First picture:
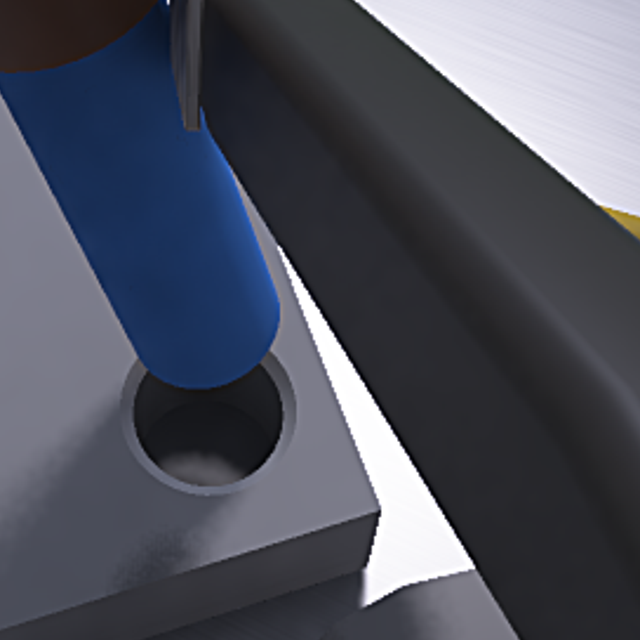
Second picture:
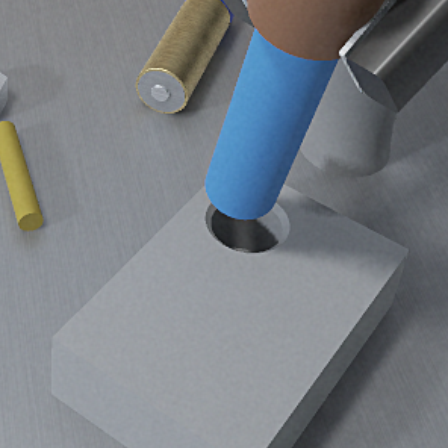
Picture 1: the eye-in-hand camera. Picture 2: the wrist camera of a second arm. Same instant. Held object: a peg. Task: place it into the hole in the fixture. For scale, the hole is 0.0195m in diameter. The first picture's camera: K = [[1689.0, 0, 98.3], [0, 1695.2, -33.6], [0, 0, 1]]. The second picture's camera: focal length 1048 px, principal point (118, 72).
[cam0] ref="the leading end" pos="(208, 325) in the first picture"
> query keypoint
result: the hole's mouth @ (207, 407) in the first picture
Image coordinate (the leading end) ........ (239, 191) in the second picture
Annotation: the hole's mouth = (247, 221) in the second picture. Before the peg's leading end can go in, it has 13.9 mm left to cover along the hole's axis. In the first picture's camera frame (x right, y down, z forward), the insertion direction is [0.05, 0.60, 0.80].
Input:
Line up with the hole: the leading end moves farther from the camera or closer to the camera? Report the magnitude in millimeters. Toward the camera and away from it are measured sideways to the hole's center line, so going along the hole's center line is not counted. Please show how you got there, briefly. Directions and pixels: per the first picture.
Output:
The first picture: leading end at (208, 325), hole at (207, 407)
The second picture: leading end at (239, 191), hole at (247, 221)
Let g be the gap along the axis, d the offset away from the first picture's camera, and s the offset to the right in the first picture
s ≈ -0.1 mm
In the first picture it looks 9.8 mm out along the axis: 0.38 g + 0.93 d = 9.8
In the second picture it looks 7.1 mm out along the axis: 0.7 g - 0.52 d + 0.49 s = 7.1
Solving: g = 13.8 mm, d = 4.9 mm
=> 4.9 mm closer
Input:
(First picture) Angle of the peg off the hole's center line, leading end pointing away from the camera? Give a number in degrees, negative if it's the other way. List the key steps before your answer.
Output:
Leading end at (208, 325)
50 mm back along its center line: (101, 88)
If it were straight, that would be at (209, 112)
The difference has a component of 29.5 px farther from the camera
At about 8.4 px/mm, that's 29.5 / 8.4 = 3.5 mm
Its back end leans asin(3.5 / 50) = 4° that way, so its leading end points closer to the camera
=> -4
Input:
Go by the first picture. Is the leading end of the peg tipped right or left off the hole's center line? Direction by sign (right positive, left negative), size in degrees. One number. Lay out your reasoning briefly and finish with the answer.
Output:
Leading end at (208, 325)
50 mm back along its center line: (101, 88)
If it were straight, that would be at (209, 112)
The difference has a component of 109.2 px left
At about 9.85 px/mm, that's 109.2 / 9.85 = 11.1 mm
Its back end leans asin(11.1 / 50) = 13° that way, so its leading end points right
=> 13
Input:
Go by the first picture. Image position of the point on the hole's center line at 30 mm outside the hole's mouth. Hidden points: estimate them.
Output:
(208, 305)
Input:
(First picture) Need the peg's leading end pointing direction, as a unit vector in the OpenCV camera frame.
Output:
[0.26, 0.64, 0.72]
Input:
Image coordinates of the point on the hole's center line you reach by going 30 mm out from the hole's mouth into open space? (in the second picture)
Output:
(262, 138)
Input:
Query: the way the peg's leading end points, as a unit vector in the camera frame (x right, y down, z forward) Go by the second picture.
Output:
[-0.11, 0.62, 0.78]
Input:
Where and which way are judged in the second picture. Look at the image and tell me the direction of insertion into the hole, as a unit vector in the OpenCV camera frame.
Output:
[-0.05, 0.78, 0.62]
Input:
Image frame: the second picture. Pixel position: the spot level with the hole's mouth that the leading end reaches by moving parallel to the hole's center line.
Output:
(233, 228)
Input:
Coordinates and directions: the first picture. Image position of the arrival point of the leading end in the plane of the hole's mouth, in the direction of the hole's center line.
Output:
(207, 371)
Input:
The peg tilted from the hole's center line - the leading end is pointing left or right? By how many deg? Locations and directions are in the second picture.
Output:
6 degrees left
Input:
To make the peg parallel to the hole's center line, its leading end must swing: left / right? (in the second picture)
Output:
right
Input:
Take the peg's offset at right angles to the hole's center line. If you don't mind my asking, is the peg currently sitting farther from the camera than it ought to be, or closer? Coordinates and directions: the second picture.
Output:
closer
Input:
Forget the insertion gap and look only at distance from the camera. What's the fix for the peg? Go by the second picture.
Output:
Move it away from the camera.
